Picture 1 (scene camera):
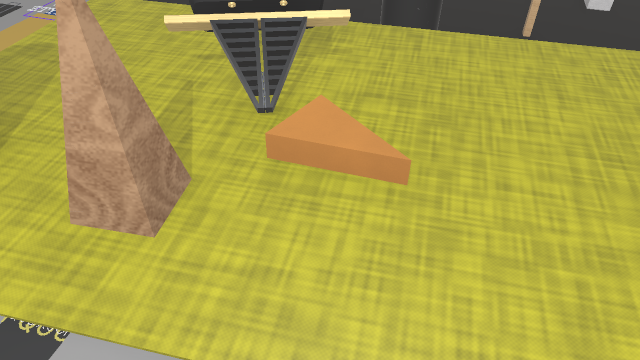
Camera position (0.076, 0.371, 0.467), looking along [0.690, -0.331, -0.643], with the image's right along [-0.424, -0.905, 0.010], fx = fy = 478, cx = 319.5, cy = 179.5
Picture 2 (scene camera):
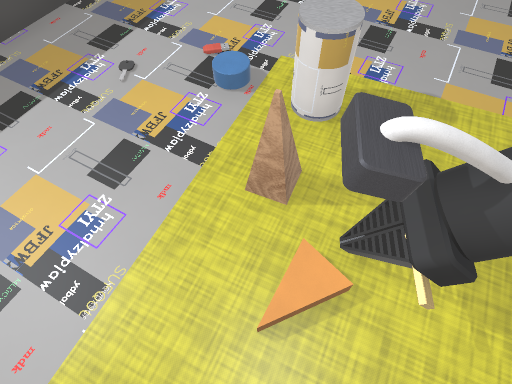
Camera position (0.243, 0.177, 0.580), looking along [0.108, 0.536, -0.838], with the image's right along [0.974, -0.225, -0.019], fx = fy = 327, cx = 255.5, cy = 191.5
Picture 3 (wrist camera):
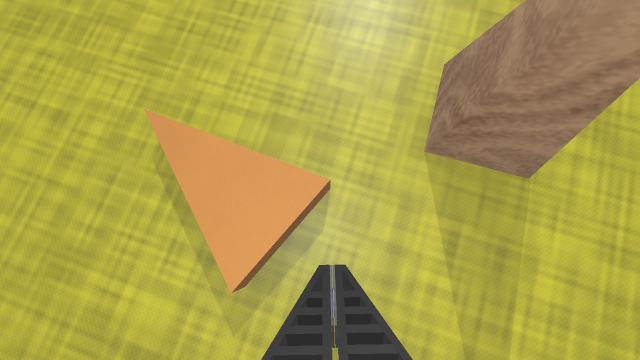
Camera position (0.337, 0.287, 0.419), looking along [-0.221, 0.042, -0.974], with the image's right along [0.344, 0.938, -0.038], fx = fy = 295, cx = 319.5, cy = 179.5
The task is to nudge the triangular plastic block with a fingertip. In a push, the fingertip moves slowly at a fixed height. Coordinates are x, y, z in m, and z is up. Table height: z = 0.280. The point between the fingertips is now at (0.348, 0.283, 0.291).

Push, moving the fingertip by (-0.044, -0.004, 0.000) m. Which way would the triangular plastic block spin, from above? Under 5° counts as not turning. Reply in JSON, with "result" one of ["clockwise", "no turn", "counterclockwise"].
{"result": "counterclockwise"}

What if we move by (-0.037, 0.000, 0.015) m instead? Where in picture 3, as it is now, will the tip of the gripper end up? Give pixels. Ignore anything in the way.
(299, 187)

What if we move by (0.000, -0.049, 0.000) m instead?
(218, 320)
